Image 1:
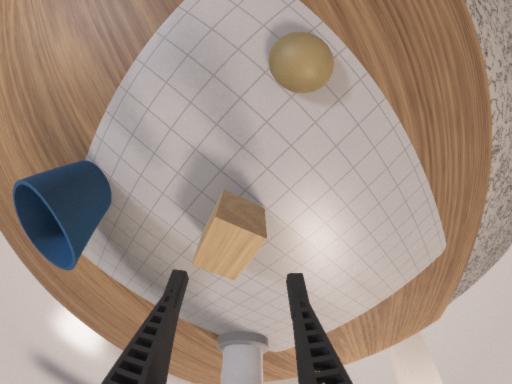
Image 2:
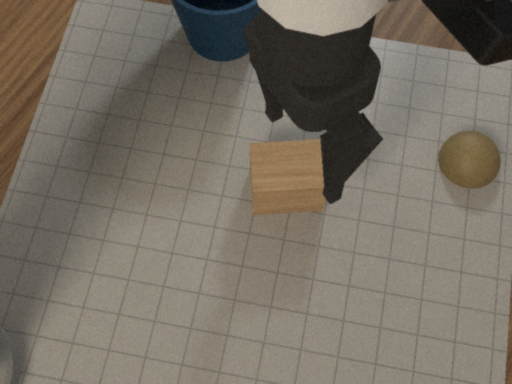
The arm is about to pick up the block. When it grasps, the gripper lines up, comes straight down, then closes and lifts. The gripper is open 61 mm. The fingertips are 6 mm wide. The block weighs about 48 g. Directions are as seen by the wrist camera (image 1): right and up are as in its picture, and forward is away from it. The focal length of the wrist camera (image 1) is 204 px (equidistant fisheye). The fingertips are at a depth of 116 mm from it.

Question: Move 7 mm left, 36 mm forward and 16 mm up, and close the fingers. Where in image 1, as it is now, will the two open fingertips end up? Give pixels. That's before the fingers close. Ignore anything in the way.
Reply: [192, 237] and [270, 239]

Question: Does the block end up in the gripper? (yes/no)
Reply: yes

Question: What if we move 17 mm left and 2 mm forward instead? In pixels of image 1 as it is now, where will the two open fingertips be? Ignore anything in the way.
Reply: [164, 271] and [258, 277]

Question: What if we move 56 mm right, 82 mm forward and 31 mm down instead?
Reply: [269, 273] and [326, 270]

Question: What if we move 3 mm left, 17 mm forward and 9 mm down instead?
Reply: [193, 277] and [278, 279]

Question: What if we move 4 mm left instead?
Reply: [181, 274] and [279, 277]

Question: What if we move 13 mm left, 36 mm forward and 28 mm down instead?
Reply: [189, 287] and [262, 290]

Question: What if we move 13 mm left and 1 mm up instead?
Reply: [168, 271] and [264, 276]

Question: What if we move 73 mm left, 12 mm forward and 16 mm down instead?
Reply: [113, 276] and [180, 287]

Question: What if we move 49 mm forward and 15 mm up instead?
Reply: [205, 236] and [278, 237]
